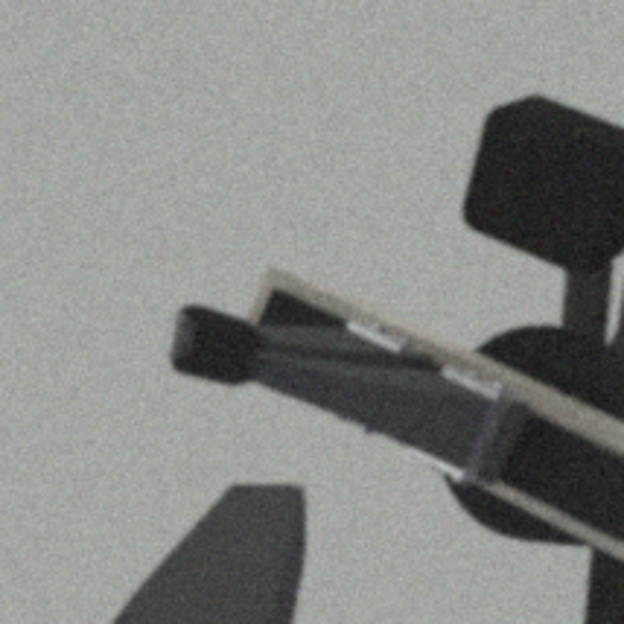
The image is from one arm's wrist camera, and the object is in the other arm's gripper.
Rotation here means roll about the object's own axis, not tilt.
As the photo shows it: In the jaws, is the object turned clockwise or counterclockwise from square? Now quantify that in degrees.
counterclockwise, 19°
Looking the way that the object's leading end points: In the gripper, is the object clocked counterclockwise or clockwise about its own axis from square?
clockwise
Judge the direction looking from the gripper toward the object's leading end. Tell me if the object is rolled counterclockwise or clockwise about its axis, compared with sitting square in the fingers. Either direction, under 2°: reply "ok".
clockwise
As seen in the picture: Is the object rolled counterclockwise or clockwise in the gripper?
counterclockwise
